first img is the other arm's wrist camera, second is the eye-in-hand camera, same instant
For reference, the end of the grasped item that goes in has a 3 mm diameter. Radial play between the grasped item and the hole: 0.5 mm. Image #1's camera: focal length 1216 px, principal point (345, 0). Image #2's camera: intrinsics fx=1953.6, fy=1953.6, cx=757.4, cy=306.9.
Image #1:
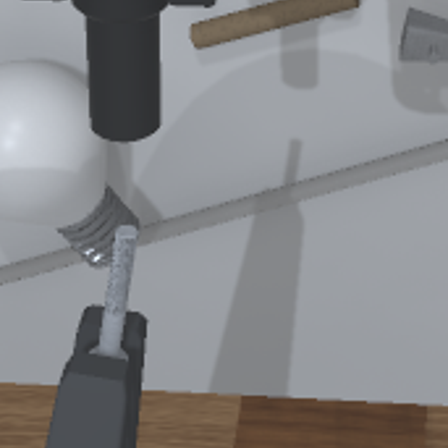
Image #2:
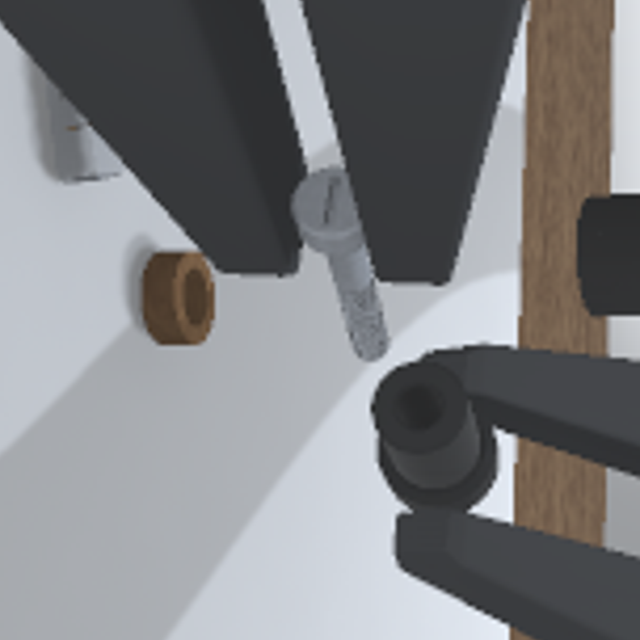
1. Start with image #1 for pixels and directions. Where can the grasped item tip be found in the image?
(127, 231)

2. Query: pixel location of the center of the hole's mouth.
(126, 125)

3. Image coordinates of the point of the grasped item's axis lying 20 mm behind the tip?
(109, 348)

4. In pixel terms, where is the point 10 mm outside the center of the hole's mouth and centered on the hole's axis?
(128, 194)

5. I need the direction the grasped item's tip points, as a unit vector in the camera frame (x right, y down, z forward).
[0.20, -0.89, -0.42]

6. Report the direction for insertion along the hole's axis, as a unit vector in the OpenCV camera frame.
[0.05, -0.91, -0.42]

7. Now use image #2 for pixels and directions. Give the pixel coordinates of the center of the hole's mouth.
(419, 406)

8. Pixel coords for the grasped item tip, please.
(371, 345)

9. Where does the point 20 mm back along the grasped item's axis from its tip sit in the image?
(340, 231)

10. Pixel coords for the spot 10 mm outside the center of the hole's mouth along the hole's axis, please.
(407, 378)

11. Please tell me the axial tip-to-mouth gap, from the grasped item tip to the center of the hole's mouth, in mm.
17.3 mm

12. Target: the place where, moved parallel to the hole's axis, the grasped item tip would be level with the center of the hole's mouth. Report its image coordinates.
(394, 397)

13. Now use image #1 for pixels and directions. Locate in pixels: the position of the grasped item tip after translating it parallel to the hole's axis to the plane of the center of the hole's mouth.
(123, 116)

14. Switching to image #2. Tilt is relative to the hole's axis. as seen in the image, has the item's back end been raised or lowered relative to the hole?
it's been raised.

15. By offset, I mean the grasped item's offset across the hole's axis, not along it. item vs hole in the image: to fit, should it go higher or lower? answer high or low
low

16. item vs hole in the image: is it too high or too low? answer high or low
high

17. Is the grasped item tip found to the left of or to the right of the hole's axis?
left

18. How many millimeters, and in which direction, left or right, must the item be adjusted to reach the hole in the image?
2.2 mm, right

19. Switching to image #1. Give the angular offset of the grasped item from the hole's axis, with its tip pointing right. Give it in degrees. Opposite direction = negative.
9

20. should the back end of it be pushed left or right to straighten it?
right

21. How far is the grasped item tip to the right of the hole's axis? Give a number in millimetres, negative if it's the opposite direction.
-0.2
